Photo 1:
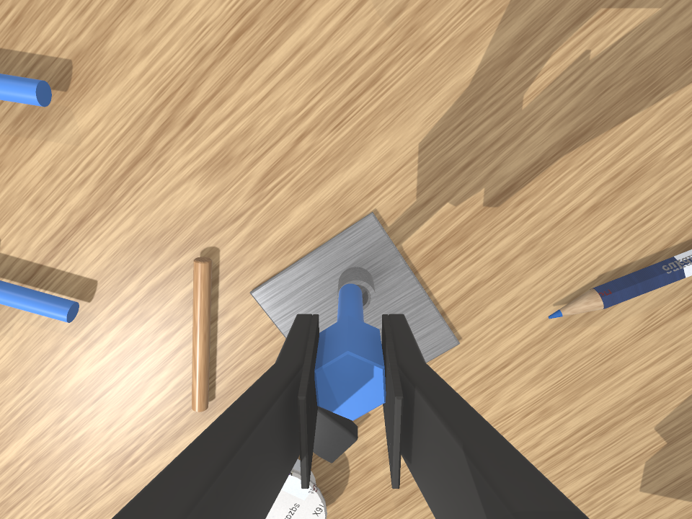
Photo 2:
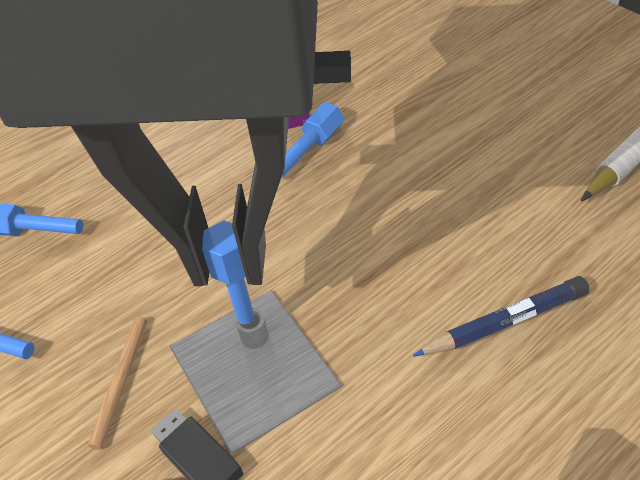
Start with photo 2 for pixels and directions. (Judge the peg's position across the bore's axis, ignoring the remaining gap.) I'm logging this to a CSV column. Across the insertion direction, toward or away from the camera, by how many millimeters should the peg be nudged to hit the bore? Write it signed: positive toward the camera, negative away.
2.1
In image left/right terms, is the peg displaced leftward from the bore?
Yes
